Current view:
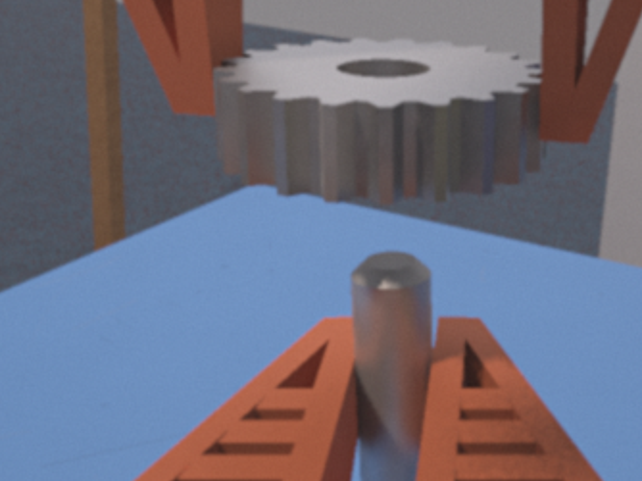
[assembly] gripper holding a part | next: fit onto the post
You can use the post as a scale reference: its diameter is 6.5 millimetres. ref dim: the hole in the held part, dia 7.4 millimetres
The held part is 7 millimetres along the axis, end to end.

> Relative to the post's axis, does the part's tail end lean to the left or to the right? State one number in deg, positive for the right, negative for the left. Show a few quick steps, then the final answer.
Leading end at x=384, y=154
10 mm back along its center line: x=383, y=30
If it were straight, that would be at x=379, y=30
The difference has a component of 3.6 px to the right
At about 12.85 px/mm, that's 3.6 / 12.85 = 0.3 mm
Its tail end leans asin(0.3 / 10) = 2° that way, so its leading end points to the left
So: +2
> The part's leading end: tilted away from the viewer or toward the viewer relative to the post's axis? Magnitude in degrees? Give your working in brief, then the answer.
If it were straight, the part would be seen about 75° from end-on
It's seen about 74° from end-on
Its tail end leans 75 - 74 = 1° toward the viewer, so its leading end points away from the viewer
So: Away, 1°
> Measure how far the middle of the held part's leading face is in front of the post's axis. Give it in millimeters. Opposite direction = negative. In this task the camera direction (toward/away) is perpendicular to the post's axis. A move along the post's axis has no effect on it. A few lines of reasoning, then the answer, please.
Leading end at x=384, y=154, post at x=390, y=260
Gap along the axis ≈ 7.7 mm
Pushed straight on, it lands at x=387, y=243
Its miss has a component of 16.9 px away from the viewer
Scale that way ≈ 4.23 px/mm
Offset = 16.9 / 4.23 = 4.0 mm
So: -4.0
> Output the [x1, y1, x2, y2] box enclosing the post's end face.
[364, 251, 416, 269]
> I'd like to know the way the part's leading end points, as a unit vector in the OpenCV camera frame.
[-0.03, 0.94, 0.33]
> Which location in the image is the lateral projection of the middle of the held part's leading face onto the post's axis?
x=387, y=167
